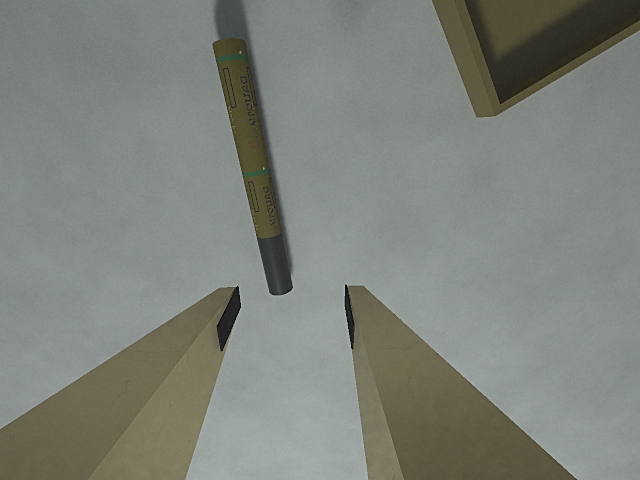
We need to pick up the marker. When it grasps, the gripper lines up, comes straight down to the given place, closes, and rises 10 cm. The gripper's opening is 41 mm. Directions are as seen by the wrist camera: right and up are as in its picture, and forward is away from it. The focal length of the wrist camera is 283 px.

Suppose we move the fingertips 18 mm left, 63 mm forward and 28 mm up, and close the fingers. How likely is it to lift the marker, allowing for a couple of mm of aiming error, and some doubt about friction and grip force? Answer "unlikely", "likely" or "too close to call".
too close to call

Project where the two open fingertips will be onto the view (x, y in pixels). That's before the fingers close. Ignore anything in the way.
(240, 230) and (307, 229)

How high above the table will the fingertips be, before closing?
9 mm

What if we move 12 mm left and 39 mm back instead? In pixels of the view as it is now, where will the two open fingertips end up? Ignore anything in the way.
(148, 326) and (309, 324)

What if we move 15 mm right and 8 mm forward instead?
(282, 292) and (379, 291)
